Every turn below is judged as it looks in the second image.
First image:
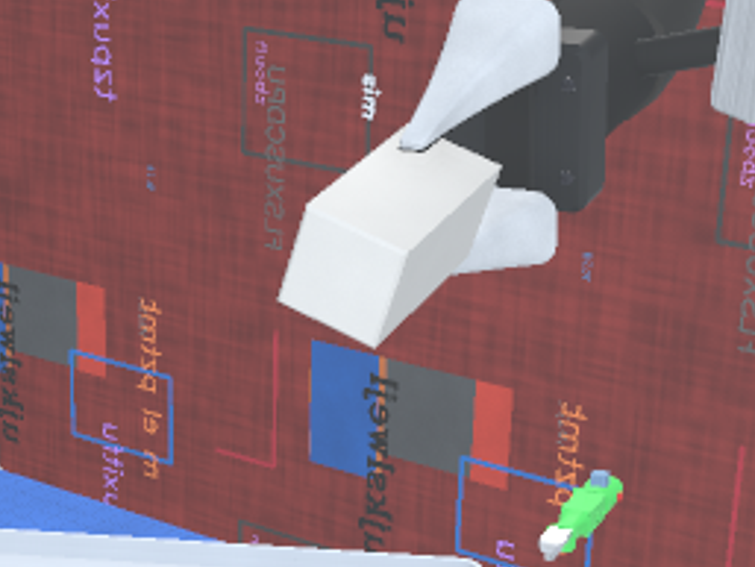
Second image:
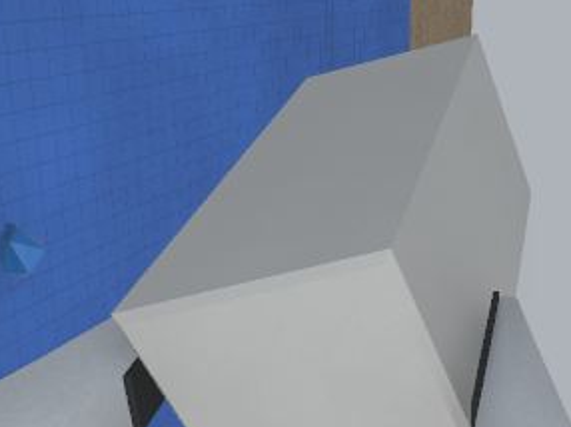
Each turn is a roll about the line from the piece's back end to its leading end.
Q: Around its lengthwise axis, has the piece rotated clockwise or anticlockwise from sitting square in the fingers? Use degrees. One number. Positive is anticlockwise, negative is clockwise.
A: +20
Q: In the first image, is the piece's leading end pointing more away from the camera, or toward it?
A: Toward
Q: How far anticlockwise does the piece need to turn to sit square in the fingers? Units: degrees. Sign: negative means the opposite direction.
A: -20
